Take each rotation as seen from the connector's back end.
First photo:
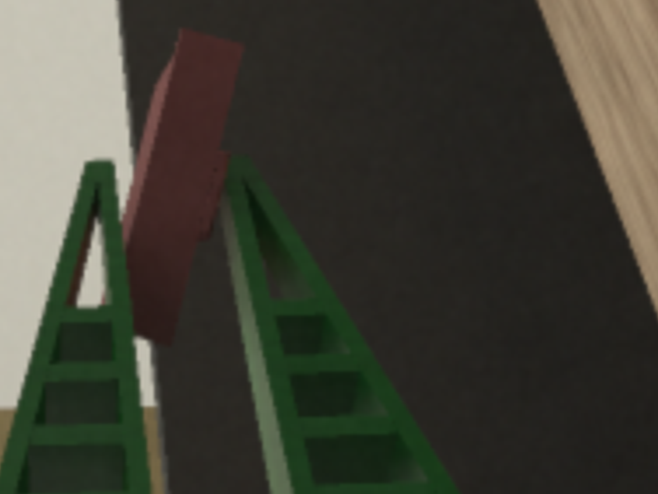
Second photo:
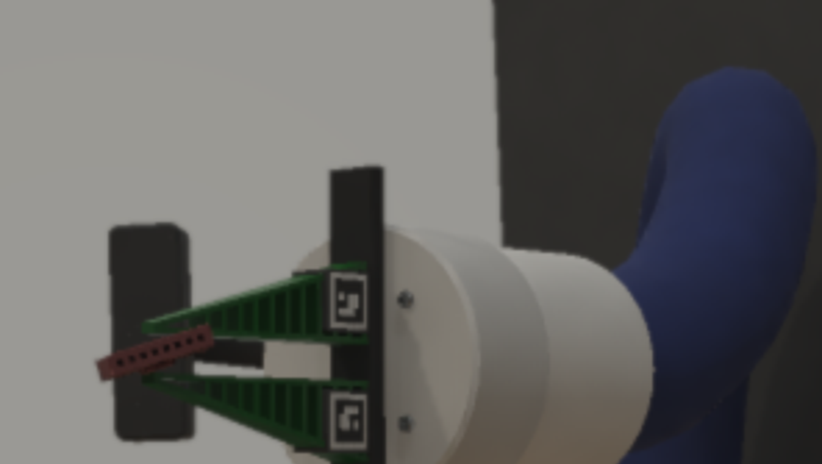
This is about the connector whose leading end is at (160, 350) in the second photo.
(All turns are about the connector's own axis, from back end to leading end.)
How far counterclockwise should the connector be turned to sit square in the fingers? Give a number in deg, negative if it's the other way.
17

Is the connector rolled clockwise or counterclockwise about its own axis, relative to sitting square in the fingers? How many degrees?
17° clockwise
